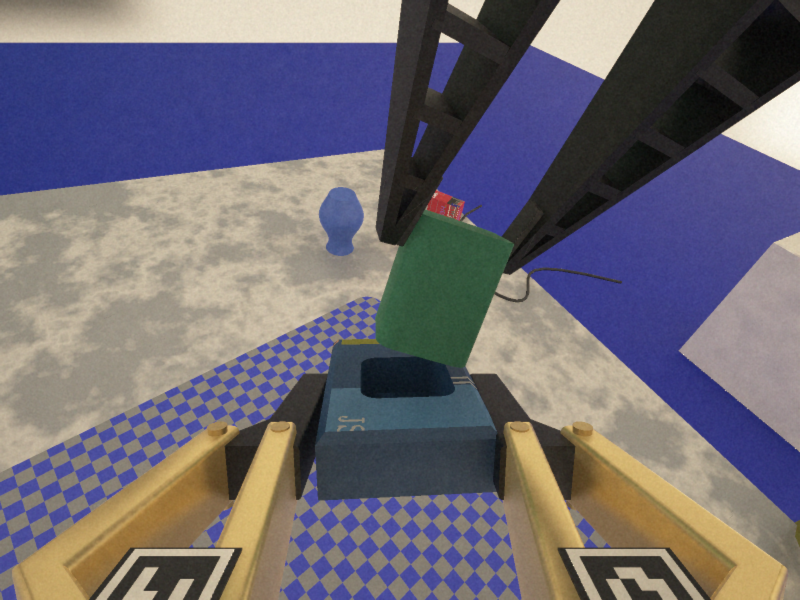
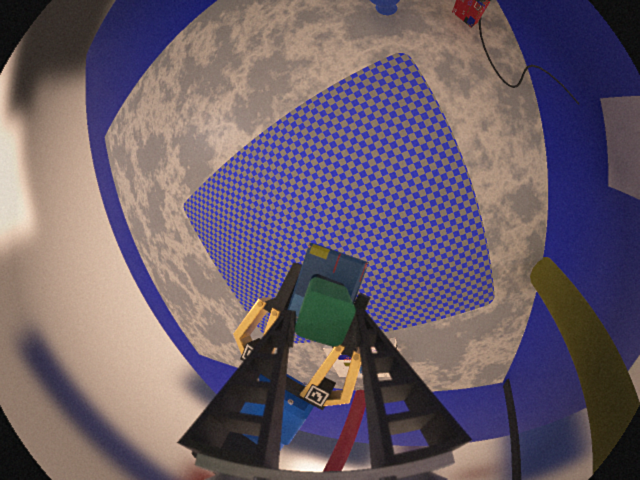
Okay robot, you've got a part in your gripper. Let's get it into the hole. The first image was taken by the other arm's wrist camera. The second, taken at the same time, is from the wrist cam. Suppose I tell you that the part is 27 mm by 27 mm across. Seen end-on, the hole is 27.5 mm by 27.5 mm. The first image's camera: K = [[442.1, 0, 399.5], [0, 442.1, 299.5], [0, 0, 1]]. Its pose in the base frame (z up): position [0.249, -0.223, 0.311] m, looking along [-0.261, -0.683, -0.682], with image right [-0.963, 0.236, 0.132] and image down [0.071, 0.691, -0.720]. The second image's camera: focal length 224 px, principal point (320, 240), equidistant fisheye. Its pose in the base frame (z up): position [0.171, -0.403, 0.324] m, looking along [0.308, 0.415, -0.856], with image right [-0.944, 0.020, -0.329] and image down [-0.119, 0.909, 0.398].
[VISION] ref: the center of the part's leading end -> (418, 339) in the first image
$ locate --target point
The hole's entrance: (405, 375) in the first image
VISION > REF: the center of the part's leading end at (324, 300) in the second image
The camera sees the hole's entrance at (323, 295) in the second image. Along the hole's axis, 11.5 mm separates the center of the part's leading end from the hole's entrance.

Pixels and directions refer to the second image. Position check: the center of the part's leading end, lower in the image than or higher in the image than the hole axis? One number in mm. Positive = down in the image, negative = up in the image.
0.8
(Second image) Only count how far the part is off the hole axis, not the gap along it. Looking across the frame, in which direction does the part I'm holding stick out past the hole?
To the right.
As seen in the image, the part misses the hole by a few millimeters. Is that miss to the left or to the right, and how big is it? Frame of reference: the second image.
To the right, 3.7 mm
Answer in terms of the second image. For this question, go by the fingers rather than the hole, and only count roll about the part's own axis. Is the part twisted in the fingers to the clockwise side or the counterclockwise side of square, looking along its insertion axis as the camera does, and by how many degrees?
the clockwise side, 20 degrees
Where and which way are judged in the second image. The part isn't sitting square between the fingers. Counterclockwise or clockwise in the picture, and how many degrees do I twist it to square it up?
Counterclockwise, 20°
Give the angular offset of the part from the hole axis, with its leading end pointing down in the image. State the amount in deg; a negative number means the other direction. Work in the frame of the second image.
-6
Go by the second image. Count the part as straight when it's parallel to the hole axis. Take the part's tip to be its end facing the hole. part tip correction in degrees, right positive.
17
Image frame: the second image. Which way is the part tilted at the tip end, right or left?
Left
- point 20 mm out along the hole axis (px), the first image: (406, 313)
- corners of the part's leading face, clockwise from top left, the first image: (375, 313), (451, 335), (468, 371), (375, 345)
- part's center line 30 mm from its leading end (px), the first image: (452, 245)
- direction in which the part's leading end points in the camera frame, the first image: [-0.31, 0.91, 0.26]
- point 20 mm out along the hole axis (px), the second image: (315, 301)
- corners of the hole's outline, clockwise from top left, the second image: (312, 271), (347, 285), (334, 319), (301, 305)
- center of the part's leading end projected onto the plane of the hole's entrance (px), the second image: (328, 297)
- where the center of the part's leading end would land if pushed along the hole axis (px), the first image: (417, 374)
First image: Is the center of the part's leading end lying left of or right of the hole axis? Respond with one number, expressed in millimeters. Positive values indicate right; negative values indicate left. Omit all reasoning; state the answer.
3.7
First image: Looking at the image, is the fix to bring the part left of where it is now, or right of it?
The fix is to bring it left.
